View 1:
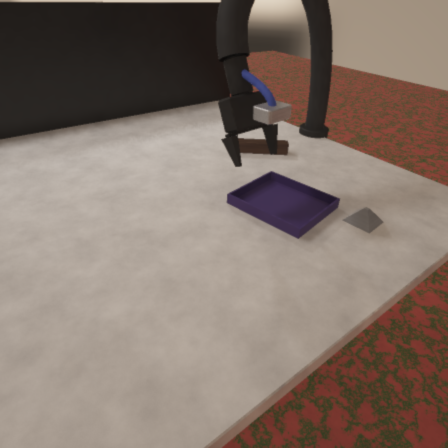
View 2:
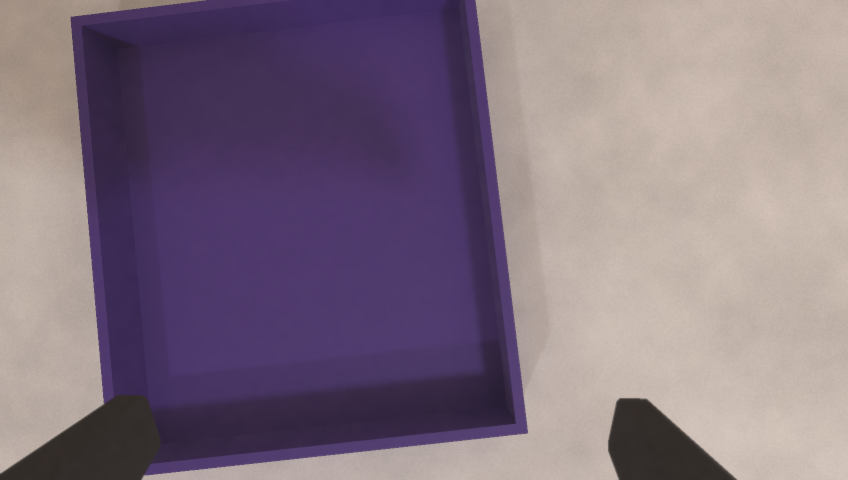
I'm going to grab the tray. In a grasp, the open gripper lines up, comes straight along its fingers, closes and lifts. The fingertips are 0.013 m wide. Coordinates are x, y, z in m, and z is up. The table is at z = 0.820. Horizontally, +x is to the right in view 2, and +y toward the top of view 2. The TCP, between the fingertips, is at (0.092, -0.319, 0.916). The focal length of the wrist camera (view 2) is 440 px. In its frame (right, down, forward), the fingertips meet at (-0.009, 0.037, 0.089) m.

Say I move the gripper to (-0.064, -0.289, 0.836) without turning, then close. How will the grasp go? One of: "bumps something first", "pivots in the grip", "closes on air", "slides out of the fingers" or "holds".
holds

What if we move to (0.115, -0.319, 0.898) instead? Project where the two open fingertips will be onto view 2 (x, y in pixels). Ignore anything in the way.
(293, 395) and (677, 397)

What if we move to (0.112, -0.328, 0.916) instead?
(250, 468) and (713, 472)

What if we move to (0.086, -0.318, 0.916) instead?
(123, 417) and (580, 420)

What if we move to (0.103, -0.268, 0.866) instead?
(290, 201) and (580, 200)

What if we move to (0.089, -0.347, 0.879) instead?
(223, 472) and (549, 475)
